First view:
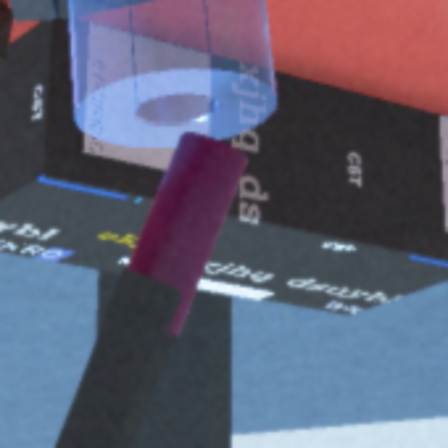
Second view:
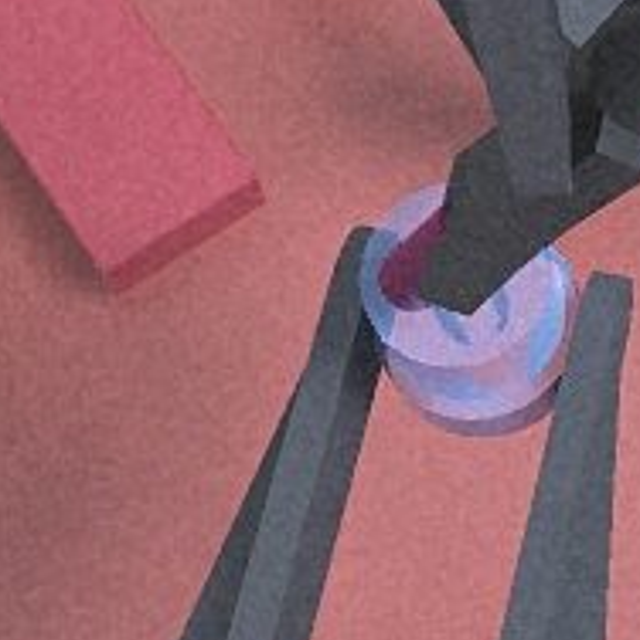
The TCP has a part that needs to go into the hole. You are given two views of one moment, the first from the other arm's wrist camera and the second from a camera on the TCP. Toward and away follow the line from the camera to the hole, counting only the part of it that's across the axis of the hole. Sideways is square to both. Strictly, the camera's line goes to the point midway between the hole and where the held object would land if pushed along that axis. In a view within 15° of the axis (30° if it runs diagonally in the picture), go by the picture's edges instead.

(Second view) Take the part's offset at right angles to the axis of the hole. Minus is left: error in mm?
-4.3 mm

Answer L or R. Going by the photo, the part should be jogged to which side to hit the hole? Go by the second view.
R

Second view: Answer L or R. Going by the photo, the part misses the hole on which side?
L

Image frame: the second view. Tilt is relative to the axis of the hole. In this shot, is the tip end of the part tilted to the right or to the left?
It's tilted to the left.

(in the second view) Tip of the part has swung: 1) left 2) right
1
